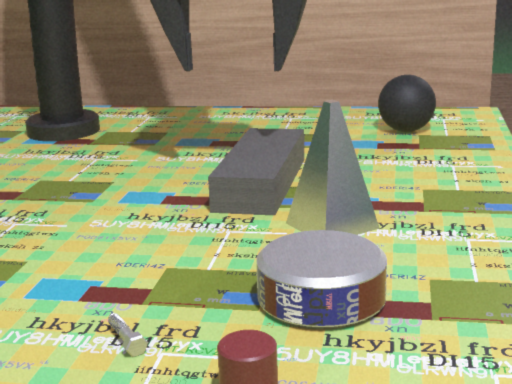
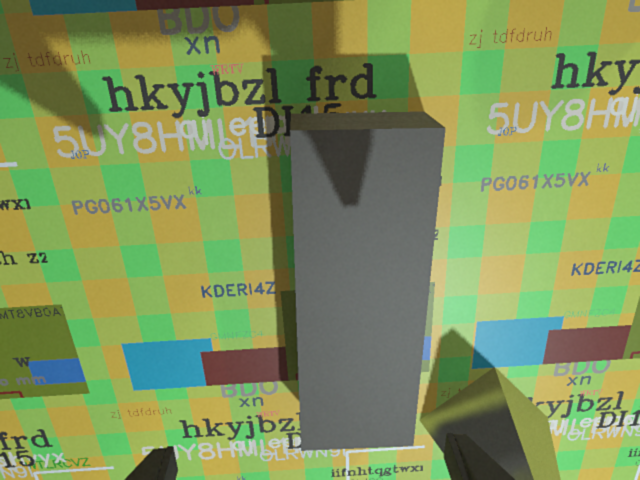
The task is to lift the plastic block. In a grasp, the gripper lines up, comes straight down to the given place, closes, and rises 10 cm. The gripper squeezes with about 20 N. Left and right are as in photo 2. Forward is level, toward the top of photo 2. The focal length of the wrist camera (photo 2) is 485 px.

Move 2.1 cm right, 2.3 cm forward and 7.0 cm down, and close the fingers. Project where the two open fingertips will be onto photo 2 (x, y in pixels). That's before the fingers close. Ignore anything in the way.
(259, 273) and (453, 266)

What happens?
The fingers miss it, and close on air.

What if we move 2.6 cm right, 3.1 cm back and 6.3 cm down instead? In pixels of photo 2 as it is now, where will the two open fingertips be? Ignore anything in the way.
(276, 386) and (455, 379)

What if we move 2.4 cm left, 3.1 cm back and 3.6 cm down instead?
(145, 438) and (350, 429)
